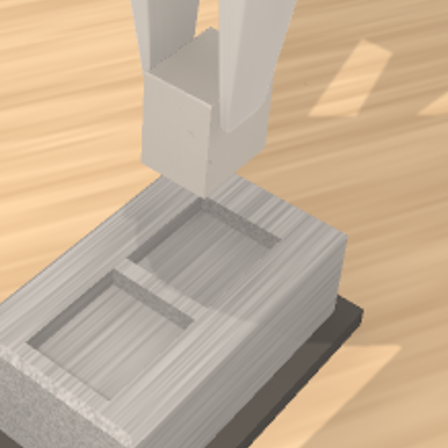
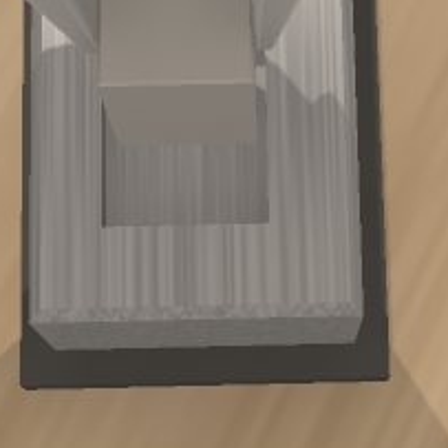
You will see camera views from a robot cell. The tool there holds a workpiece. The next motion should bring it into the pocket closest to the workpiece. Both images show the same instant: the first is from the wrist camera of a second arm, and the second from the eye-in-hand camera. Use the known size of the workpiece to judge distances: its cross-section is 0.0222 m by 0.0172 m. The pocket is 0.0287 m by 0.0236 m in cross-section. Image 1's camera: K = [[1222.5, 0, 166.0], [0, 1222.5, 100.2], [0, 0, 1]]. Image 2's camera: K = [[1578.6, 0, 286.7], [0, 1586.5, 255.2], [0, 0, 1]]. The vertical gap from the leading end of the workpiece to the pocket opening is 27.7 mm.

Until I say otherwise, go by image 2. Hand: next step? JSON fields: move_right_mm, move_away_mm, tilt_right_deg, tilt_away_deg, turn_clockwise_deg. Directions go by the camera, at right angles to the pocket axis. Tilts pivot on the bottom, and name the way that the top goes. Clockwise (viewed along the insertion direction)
{"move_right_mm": -2.0, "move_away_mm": -0.3, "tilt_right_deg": 0, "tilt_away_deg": 0, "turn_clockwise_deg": 0}
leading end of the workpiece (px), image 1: (203, 156)
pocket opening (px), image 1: (204, 248)
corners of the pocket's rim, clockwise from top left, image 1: (126, 257), (202, 194), (281, 239), (207, 308)
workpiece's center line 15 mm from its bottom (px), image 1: (207, 102)
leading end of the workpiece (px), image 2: (187, 59)
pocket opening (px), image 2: (184, 126)
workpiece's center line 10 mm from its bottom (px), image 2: (182, 32)
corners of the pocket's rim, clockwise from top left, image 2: (101, 32), (264, 28), (269, 223), (101, 227)
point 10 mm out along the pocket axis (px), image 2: (180, 106)
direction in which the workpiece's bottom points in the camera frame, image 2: [-0.01, 0.20, 0.98]
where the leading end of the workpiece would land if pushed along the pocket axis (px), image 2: (197, 121)
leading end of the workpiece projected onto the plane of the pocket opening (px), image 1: (196, 246)
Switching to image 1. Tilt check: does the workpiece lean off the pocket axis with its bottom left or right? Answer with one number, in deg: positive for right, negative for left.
0
